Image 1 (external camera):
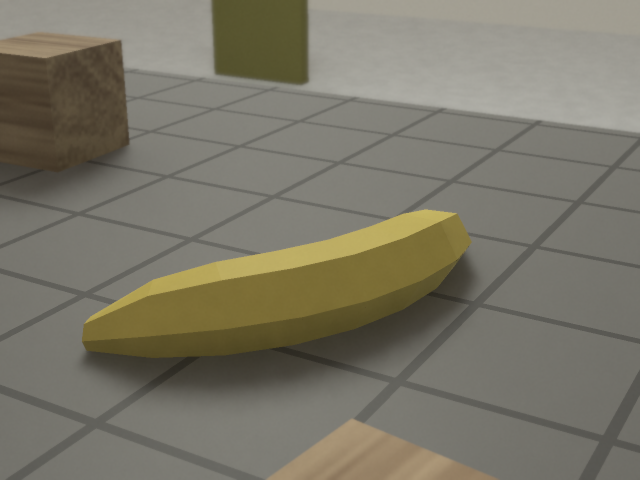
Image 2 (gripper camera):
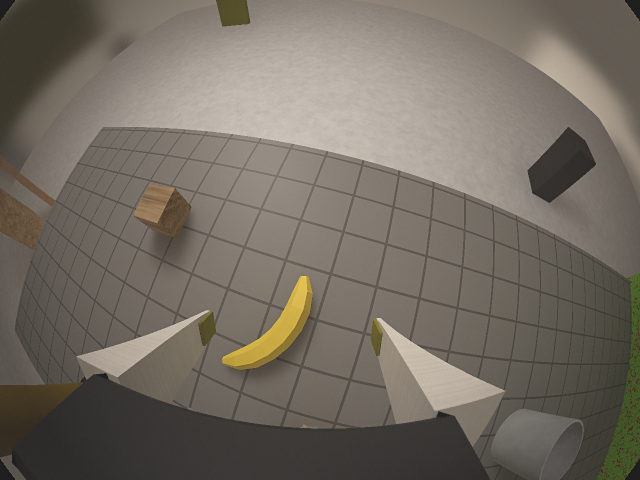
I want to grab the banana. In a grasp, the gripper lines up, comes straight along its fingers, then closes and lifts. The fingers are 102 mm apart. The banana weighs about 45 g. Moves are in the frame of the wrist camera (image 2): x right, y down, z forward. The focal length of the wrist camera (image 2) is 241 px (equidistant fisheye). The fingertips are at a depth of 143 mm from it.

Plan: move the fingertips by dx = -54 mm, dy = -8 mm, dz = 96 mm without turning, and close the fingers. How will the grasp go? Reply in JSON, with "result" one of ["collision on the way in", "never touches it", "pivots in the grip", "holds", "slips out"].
{"result": "collision on the way in"}

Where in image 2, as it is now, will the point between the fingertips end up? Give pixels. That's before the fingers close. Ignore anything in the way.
(250, 285)

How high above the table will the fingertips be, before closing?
20 mm

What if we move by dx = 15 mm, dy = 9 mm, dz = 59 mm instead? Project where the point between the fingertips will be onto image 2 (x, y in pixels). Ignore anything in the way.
(316, 313)

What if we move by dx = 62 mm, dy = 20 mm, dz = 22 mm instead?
(378, 341)
